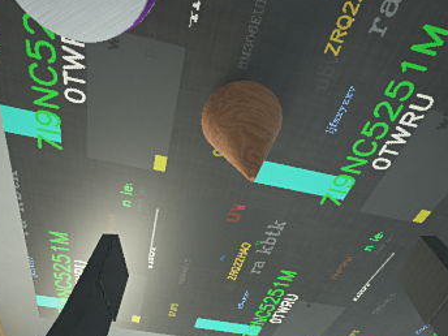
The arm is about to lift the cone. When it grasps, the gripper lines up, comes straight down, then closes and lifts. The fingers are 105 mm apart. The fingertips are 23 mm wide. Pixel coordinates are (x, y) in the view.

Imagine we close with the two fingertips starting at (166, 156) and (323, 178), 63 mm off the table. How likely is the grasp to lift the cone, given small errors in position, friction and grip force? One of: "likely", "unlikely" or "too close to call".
likely
